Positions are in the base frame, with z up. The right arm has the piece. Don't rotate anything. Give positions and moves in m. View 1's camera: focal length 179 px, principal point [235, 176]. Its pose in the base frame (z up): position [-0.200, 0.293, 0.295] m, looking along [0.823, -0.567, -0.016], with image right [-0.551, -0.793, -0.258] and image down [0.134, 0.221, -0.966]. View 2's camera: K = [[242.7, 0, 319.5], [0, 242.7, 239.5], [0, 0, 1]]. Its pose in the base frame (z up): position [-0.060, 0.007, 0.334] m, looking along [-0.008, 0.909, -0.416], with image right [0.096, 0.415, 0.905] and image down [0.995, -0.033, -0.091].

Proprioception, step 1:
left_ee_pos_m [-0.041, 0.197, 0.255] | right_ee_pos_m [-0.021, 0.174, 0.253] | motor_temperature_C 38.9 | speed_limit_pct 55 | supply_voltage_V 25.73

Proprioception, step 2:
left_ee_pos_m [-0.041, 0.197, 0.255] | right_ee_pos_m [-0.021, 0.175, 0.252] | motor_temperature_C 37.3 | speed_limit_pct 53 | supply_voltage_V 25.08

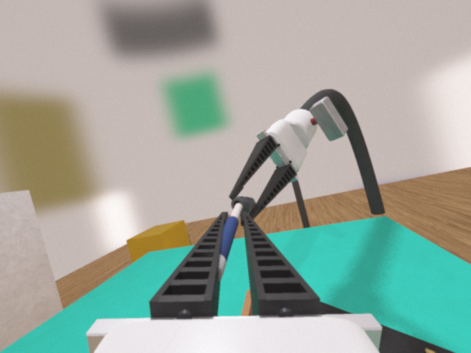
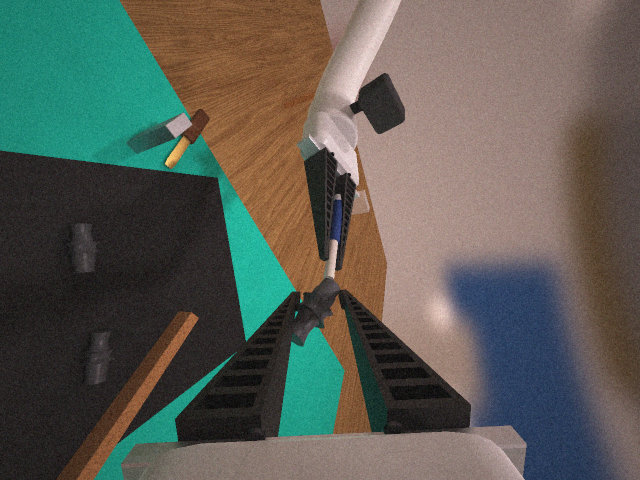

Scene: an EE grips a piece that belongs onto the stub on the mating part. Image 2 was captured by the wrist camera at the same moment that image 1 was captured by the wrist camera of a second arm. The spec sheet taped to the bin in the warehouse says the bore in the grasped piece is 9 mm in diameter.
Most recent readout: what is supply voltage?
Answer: 25.08 V

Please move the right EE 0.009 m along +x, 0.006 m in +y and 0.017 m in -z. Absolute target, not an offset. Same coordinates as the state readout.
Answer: [-0.012, 0.181, 0.235]
